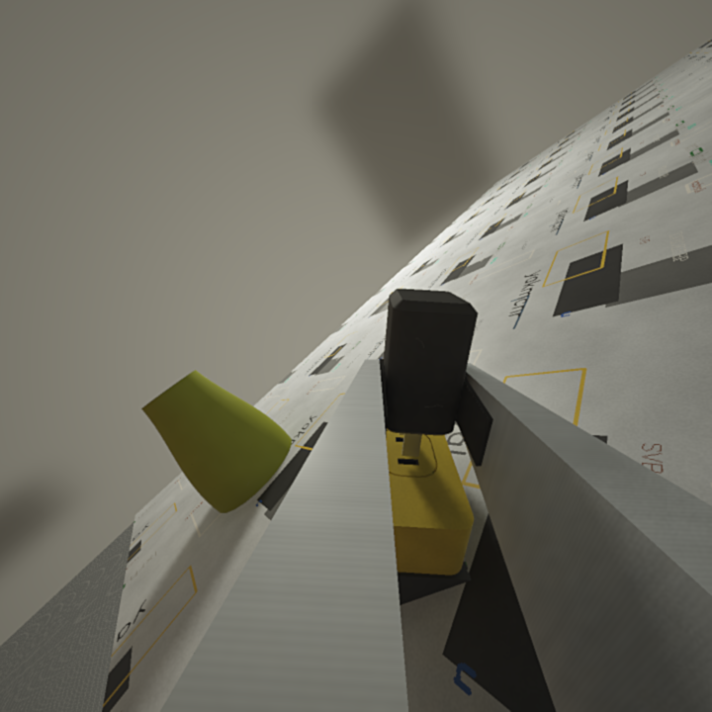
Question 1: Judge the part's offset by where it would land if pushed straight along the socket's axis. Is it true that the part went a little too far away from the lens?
Yes

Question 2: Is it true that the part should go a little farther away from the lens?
No

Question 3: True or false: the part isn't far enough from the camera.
False
